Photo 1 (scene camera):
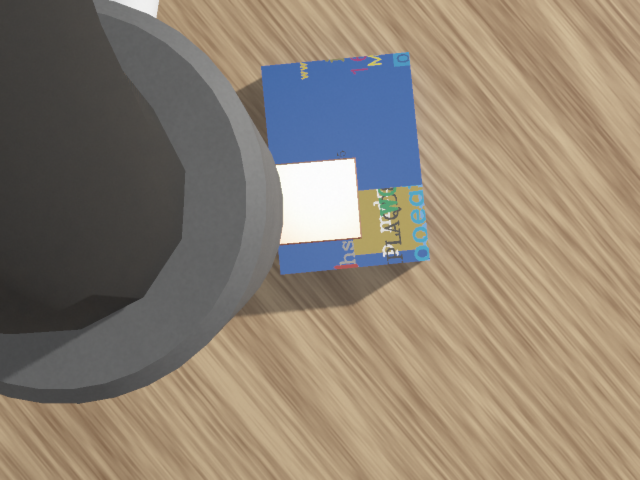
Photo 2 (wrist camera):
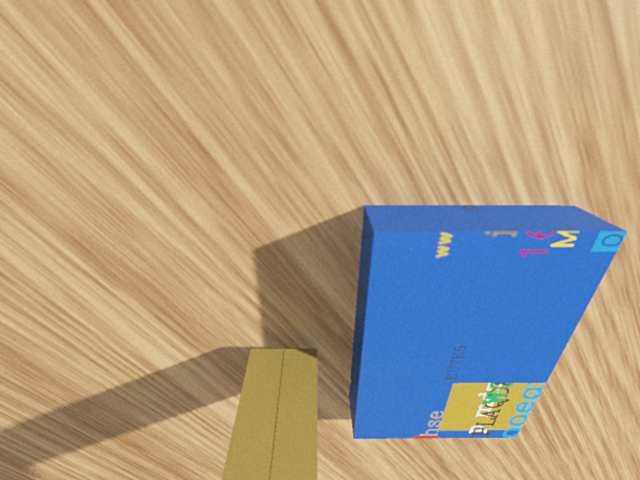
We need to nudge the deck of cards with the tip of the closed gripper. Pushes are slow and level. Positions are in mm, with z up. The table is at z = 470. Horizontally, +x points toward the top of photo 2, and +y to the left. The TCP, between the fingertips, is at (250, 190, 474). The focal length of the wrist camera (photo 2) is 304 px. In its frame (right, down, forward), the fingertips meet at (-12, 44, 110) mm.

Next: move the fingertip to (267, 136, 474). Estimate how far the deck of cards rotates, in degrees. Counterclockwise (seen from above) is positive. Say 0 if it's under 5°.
0

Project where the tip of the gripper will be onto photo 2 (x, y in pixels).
(440, 325)

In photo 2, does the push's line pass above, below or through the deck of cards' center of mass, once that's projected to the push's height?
Through it
